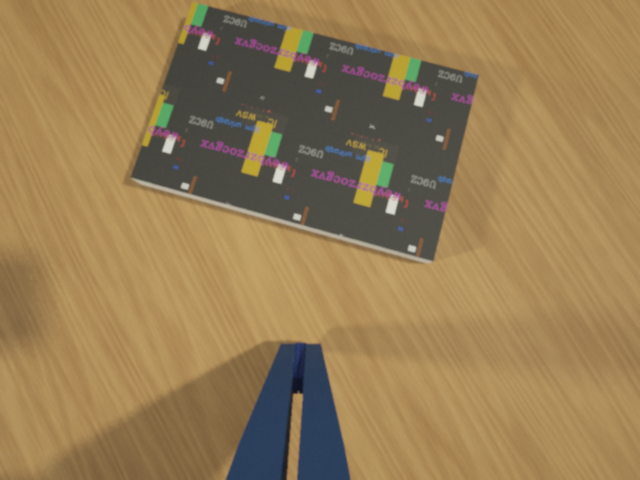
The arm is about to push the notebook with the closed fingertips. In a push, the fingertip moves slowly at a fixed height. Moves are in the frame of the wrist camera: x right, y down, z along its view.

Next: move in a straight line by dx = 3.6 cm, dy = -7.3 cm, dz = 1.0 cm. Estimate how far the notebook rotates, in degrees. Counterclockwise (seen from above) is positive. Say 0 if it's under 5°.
15
